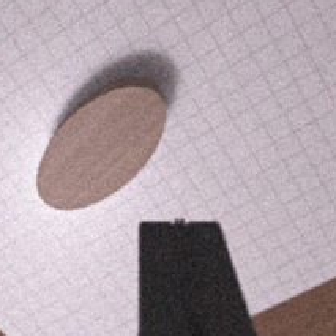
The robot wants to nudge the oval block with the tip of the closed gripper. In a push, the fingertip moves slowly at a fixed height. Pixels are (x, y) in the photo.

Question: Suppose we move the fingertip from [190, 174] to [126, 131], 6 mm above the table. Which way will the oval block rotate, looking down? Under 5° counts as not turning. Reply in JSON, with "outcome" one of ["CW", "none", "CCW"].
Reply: {"outcome": "CCW"}
